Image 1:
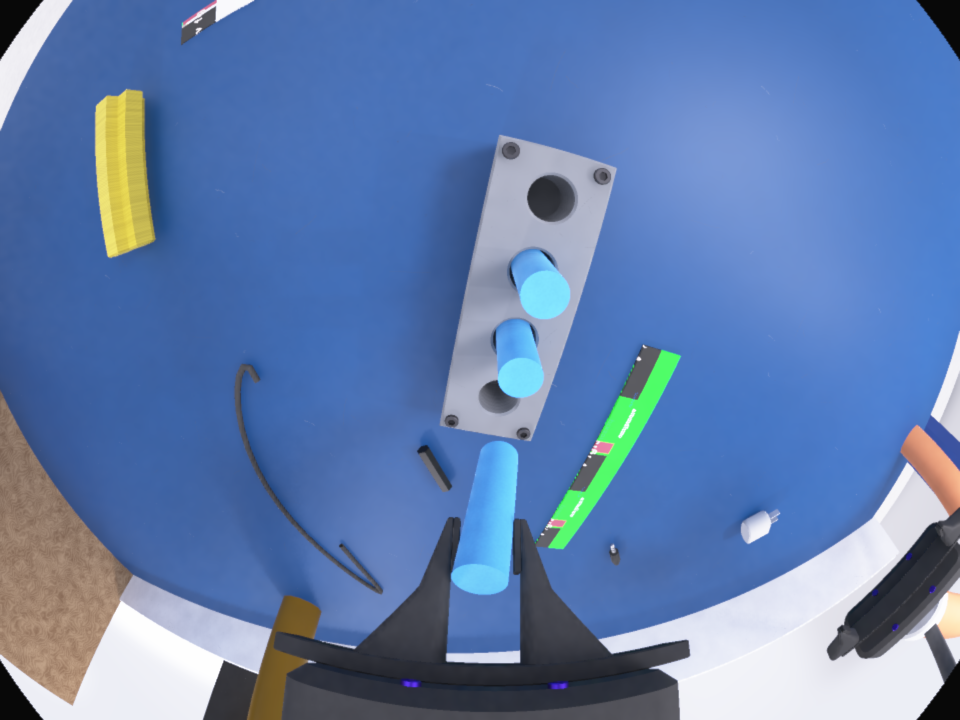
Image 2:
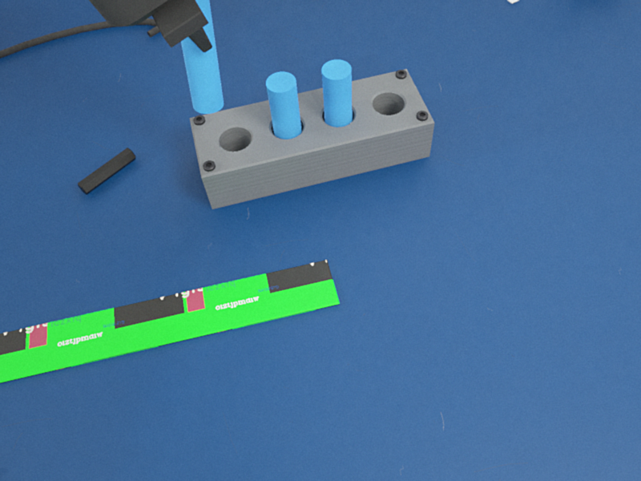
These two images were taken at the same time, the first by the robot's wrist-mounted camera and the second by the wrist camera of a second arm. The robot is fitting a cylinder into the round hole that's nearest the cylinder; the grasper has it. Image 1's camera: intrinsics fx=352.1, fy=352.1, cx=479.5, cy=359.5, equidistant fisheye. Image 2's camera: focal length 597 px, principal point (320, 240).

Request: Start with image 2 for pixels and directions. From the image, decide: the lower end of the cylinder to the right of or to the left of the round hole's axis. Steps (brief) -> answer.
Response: Tip at (208, 104), round hole at (234, 138)
Gap along the axis ≈ 29.8 mm
Pushed straight in, it lands at (219, 143)
Its miss has a component of 16.4 px to the left
Scale that way ≈ 1.79 px/mm
Offset = 16.4 / 1.79 = 9.2 mm
Answer: left
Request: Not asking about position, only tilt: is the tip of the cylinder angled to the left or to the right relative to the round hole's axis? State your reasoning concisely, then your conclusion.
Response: Tip at (208, 104)
30 mm back along its center line: (199, 52)
If it were straight, that would be at (195, 58)
The difference has a component of 5.9 px to the right
At about 2.1 px/mm, that's 5.9 / 2.1 = 2.8 mm
Its tail end leans asin(2.8 / 30) = 5° that way, so its tip points to the left
Answer: left
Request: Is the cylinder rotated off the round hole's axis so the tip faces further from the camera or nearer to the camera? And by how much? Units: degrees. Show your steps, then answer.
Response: Tip at (208, 104)
30 mm back along its center line: (199, 52)
If it were straight, that would be at (195, 58)
The difference has a component of 5.2 px further from the camera
At about 1.35 px/mm, that's 5.2 / 1.35 = 3.9 mm
Its tail end leans asin(3.9 / 30) = 7° that way, so its tip points nearer to the camera
Answer: nearer, 7 degrees
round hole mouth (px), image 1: (498, 398)
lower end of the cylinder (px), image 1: (498, 456)
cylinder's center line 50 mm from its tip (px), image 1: (484, 551)
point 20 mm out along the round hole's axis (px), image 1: (499, 424)
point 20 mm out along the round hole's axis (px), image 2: (228, 112)
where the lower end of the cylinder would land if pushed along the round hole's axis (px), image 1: (497, 414)
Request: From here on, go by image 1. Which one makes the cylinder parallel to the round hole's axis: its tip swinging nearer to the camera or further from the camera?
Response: nearer
